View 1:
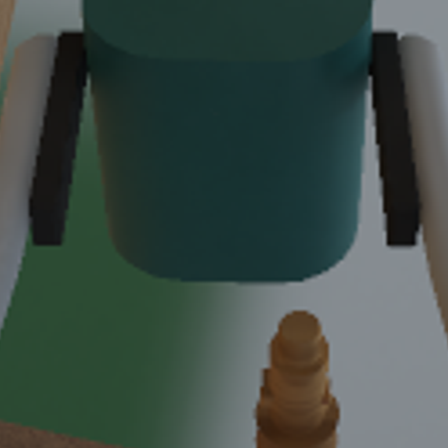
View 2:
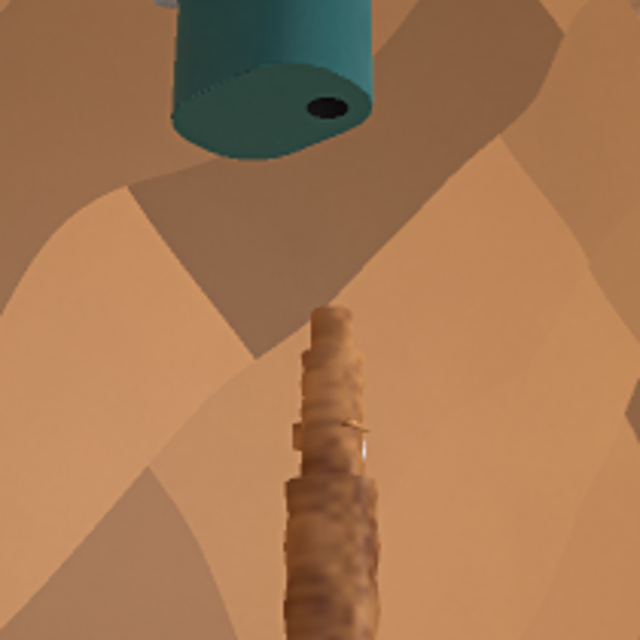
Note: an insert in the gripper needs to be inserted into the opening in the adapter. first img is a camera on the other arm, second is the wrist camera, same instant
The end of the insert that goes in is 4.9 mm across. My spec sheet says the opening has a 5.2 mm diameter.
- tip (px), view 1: [299, 326]
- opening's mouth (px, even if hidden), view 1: [296, 183]
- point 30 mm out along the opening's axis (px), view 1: [293, 341]
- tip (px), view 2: [332, 313]
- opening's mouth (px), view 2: [327, 108]
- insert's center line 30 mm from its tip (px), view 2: [332, 575]
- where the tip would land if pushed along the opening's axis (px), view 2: [332, 106]
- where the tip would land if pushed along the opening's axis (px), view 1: [303, 182]
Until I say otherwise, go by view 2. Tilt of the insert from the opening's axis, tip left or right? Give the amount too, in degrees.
0 deg
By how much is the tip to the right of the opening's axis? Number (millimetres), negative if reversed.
1
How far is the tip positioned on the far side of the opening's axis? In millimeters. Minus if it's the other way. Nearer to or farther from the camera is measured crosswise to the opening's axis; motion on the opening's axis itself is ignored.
0
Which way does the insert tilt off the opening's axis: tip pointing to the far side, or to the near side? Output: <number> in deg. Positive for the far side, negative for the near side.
0
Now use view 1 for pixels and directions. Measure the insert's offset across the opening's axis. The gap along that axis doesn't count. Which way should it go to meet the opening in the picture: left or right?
Left
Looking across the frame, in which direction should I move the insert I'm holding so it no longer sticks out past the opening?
To the left.
